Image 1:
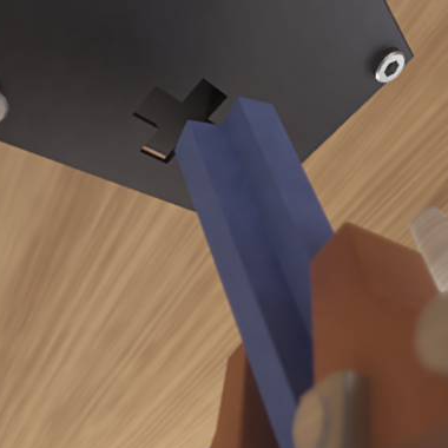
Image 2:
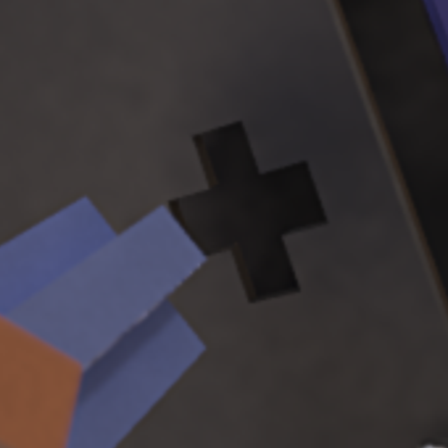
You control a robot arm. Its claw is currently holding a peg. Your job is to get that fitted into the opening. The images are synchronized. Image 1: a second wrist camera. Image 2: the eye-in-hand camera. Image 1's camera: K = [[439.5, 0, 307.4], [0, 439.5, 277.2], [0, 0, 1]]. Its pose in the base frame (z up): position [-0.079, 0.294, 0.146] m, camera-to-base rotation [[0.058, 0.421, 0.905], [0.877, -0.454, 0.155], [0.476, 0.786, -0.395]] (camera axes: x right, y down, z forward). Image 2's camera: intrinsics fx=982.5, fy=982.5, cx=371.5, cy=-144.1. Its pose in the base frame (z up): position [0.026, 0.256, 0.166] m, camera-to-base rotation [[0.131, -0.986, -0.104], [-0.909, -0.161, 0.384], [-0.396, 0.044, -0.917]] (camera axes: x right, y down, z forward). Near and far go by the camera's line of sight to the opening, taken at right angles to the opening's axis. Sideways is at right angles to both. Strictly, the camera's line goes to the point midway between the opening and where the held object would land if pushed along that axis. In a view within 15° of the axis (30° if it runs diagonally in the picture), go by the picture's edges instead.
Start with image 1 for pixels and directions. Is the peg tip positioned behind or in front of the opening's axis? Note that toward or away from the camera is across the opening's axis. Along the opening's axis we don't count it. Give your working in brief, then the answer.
Image 1: leading end at (231, 142), opening at (183, 124)
Image 2: leading end at (123, 291), opening at (245, 212)
Let g be the gap along the axis, d the offset away from image 1's camera, and s the offset to the right in image 1
s ≈ 5.4 mm
In image 1 it looks 5.6 mm out along the axis: 0.68 g + 0.73 d - 0.03 s = 5.6
In image 2 it looks 12.6 mm out along the axis: 0.61 g - 0.5 d + 0.61 s = 12.6
Solving: g = 12.3 mm, d = -3.6 mm
Answer: In front
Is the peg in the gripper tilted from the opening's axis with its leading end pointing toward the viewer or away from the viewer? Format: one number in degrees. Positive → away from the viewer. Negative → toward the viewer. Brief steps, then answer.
If it were straight, the peg would be seen about 47° from end-on
It's seen about 50° from end-on
Its tail end leans 50 - 47 = 3° away from the viewer, so its leading end points toward the viewer
Answer: -3
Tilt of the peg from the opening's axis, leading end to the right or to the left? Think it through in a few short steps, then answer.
Leading end at (231, 142)
30 mm back along its center line: (301, 308)
If it were straight, that would be at (323, 292)
The difference has a component of 27.4 px to the left
At about 7.43 px/mm, that's 27.4 / 7.43 = 3.7 mm
Its tail end leans asin(3.7 / 30) = 7° that way, so its leading end points to the right
Answer: Right
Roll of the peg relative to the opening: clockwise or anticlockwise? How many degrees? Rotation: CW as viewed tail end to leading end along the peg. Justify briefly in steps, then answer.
Across its leading end, its midline runs from (180, 135) to (275, 148)
Matched to the opening, that would run from (193, 118) to (263, 161)
So it's rolled about 23° anticlockwise
Answer: Anticlockwise, 23 degrees
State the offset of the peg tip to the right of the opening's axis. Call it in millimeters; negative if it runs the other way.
5.4
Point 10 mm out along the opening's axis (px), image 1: (205, 162)
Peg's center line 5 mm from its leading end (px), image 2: (92, 316)
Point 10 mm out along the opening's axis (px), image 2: (188, 253)
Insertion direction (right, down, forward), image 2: [0.40, -0.04, 0.92]
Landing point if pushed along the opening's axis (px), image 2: (199, 237)
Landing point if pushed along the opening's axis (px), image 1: (202, 94)
